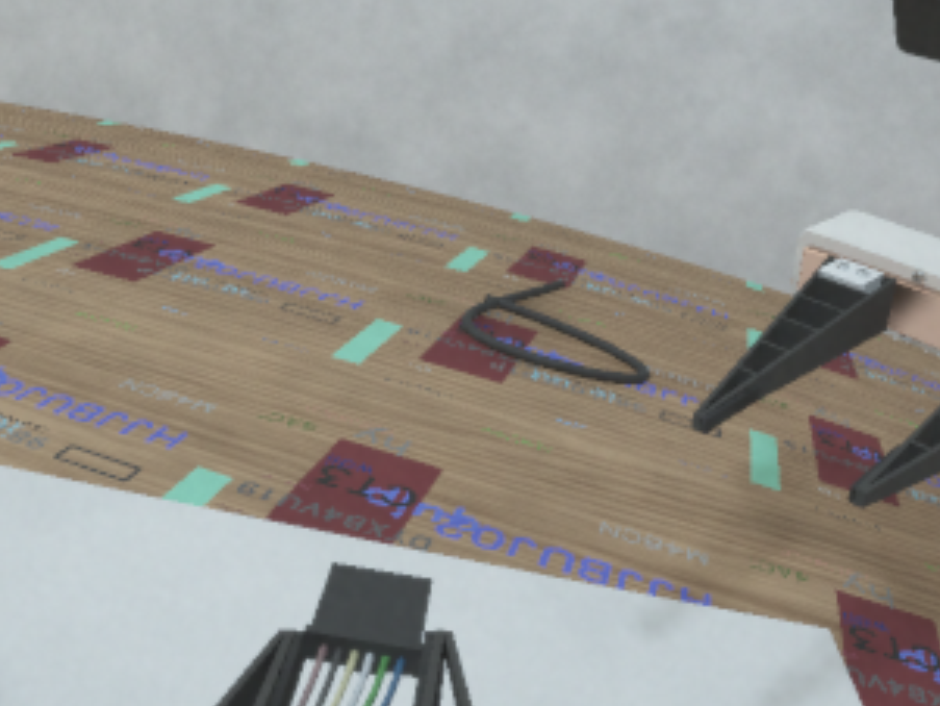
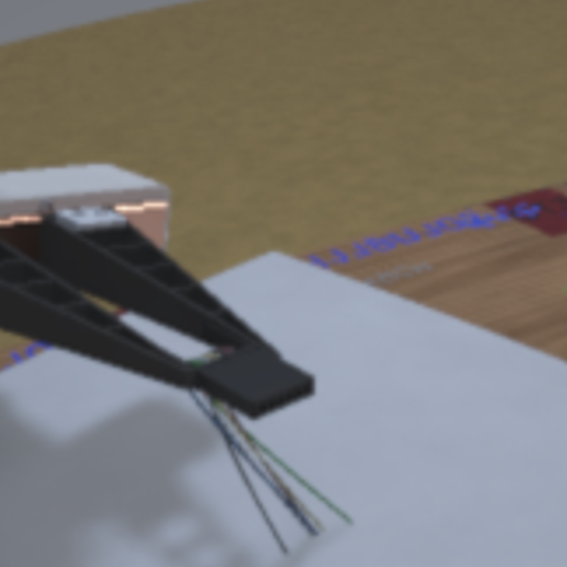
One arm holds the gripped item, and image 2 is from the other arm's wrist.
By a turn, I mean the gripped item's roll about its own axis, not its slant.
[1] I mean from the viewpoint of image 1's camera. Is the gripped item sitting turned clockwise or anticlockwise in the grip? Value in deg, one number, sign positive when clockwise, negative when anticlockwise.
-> 10.8
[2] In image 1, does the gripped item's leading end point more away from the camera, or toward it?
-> Away
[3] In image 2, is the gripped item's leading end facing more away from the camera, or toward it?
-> Toward
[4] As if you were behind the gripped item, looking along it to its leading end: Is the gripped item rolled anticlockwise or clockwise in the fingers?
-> Clockwise
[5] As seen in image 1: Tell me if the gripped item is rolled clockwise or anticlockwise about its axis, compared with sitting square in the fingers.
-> Clockwise
